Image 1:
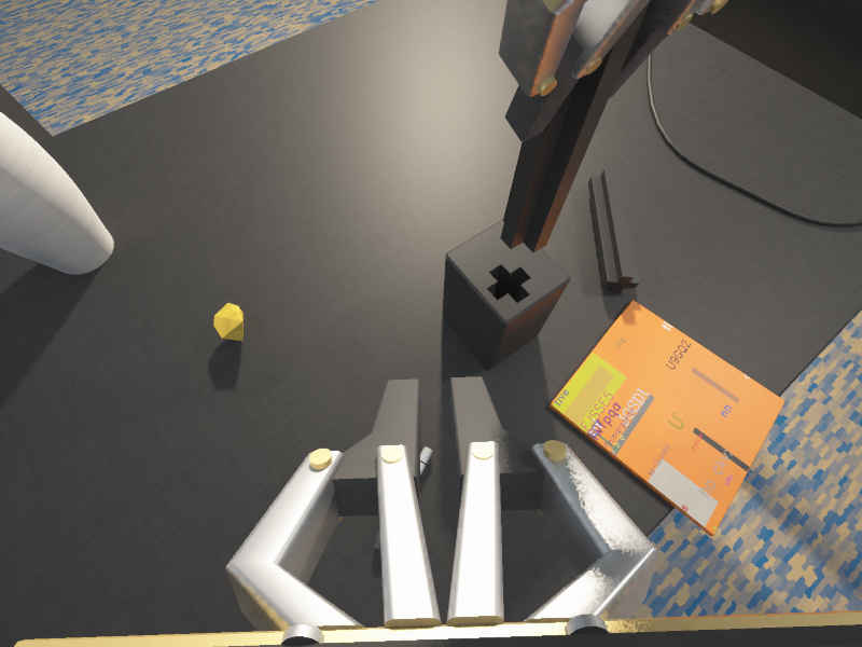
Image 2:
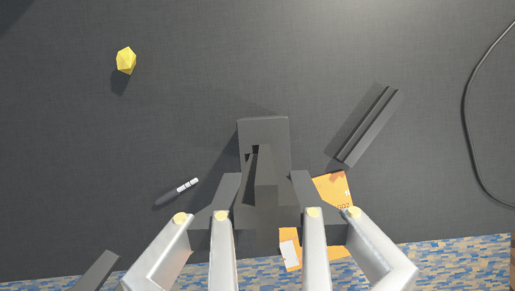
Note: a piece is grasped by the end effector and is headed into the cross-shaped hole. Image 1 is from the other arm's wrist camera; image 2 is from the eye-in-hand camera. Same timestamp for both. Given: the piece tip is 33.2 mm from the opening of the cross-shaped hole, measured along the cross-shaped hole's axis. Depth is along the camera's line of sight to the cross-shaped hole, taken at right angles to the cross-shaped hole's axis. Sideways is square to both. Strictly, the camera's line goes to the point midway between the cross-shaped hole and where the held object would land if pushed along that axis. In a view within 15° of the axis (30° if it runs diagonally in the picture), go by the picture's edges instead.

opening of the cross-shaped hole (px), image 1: (509, 283)
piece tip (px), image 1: (524, 232)
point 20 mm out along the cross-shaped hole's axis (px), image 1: (515, 263)
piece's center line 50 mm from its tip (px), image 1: (551, 150)
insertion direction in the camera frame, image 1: [0.00, 0.43, 0.90]
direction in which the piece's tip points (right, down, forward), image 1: [0.00, 0.43, 0.90]
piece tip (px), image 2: (265, 158)
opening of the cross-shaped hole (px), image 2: (257, 157)
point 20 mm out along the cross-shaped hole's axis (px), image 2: (257, 162)
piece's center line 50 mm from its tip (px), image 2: (265, 175)
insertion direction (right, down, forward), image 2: [0.00, -0.12, 0.99]
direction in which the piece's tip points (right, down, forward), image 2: [0.00, -0.12, 0.99]
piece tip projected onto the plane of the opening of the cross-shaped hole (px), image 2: (264, 151)
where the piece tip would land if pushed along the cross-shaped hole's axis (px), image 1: (512, 269)
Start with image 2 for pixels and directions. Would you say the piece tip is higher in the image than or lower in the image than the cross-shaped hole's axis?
higher
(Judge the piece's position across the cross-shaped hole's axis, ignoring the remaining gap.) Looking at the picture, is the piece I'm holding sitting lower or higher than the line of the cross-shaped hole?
higher
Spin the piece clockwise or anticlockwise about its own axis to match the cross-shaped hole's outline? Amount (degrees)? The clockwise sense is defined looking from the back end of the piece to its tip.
anticlockwise, 2 degrees
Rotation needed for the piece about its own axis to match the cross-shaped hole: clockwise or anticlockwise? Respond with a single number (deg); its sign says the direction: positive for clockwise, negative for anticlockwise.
-2
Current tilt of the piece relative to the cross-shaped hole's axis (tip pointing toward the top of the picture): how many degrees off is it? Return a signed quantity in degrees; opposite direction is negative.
0
